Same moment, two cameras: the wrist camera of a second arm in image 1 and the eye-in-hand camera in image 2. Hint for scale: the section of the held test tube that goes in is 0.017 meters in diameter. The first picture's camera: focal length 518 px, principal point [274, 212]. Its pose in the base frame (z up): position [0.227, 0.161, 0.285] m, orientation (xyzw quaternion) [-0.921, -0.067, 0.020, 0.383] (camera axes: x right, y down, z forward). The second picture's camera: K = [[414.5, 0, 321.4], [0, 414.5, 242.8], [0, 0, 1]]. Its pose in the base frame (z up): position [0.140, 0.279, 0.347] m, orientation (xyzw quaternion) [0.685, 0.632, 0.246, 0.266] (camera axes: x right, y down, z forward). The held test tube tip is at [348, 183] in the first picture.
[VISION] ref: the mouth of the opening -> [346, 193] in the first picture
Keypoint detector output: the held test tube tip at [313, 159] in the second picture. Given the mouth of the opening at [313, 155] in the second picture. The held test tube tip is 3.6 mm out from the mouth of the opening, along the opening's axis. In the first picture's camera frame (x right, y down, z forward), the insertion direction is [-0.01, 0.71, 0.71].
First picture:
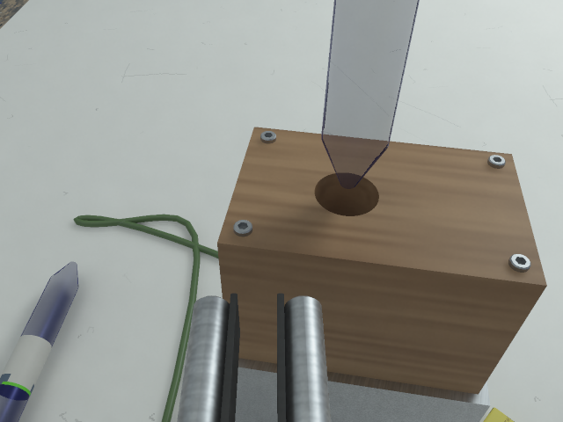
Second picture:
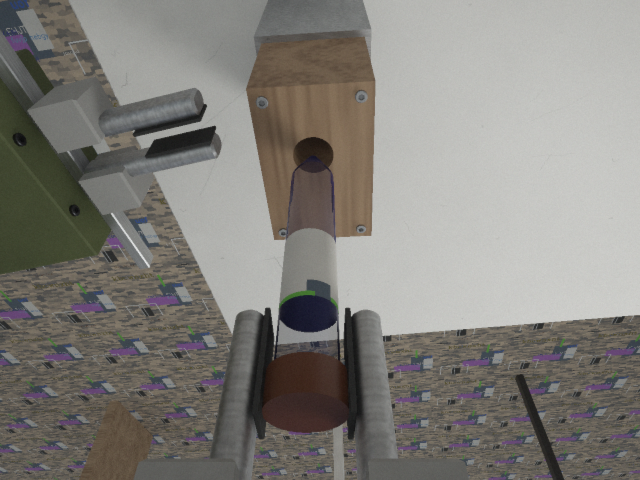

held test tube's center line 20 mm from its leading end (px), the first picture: [357, 122]
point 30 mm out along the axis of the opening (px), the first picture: [361, 99]
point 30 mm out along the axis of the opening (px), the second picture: [312, 196]
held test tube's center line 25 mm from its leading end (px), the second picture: [312, 194]
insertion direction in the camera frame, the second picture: [0.00, -0.68, 0.74]
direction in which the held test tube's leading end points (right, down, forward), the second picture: [0.00, -0.68, 0.74]
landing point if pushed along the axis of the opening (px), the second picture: [313, 155]
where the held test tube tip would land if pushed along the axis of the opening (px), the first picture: [346, 193]
